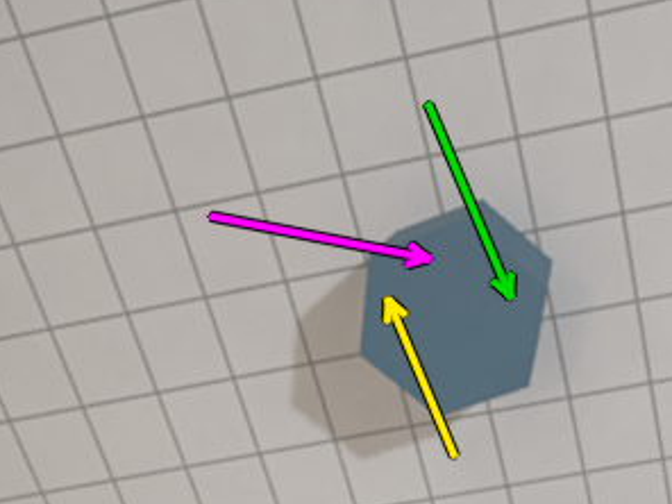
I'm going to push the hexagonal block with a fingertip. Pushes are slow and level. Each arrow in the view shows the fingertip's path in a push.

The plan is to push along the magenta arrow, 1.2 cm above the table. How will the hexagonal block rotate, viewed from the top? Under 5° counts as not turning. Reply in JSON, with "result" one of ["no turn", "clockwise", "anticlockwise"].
{"result": "clockwise"}
